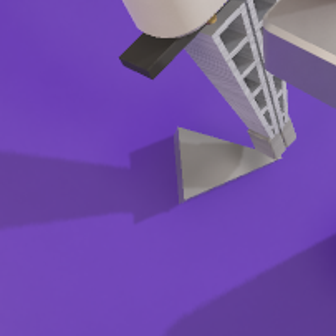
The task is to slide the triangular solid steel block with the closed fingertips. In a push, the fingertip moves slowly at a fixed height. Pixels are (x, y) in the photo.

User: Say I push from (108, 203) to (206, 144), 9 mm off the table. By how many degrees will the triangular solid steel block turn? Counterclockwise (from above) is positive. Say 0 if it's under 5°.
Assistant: -40
